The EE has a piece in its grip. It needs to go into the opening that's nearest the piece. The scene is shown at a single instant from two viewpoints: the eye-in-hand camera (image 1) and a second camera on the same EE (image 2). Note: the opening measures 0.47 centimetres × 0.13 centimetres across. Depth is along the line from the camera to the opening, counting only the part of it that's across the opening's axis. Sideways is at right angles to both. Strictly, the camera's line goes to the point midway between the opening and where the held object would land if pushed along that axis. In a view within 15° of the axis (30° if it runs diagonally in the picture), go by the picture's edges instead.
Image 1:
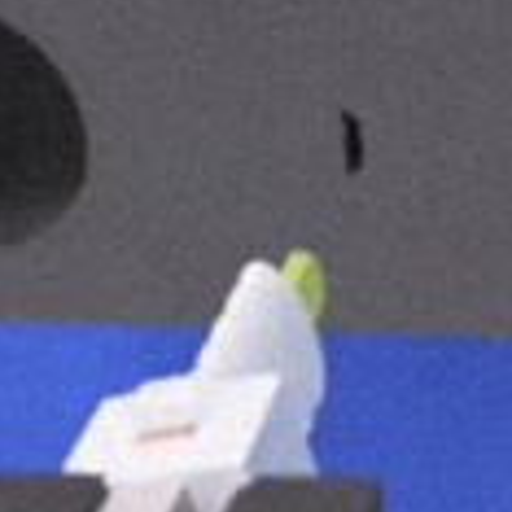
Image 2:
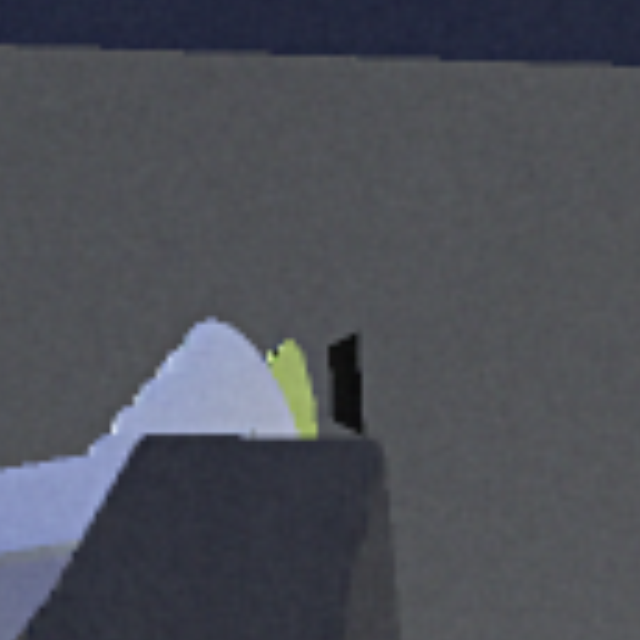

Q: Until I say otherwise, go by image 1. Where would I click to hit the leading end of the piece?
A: [315, 265]

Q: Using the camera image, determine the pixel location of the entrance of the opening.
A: [353, 143]

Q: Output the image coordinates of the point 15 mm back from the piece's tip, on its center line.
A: [266, 373]

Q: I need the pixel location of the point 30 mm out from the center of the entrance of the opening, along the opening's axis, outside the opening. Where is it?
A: [256, 305]

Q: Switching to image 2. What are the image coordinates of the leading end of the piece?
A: [302, 377]

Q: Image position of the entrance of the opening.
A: [345, 384]

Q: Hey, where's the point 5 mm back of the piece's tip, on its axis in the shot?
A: [275, 414]

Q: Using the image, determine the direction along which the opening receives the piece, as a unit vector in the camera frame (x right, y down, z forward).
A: [-0.01, -0.42, 0.91]

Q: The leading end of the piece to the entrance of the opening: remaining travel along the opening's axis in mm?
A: 12 mm

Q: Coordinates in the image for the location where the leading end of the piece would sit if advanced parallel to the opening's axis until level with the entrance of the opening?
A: [356, 279]

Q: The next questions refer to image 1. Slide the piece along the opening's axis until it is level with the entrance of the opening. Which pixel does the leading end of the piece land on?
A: [348, 207]

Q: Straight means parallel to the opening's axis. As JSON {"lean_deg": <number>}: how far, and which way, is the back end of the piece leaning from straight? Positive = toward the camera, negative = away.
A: {"lean_deg": -4}

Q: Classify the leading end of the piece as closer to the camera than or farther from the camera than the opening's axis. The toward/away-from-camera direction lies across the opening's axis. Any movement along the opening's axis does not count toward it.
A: farther

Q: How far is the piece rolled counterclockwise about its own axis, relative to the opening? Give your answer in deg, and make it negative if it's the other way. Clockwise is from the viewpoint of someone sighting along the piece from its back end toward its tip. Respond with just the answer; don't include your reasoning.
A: +12

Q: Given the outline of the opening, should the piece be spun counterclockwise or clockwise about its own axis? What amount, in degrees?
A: 12° clockwise

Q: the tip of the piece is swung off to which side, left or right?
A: left

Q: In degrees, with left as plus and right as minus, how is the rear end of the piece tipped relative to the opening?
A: -2°
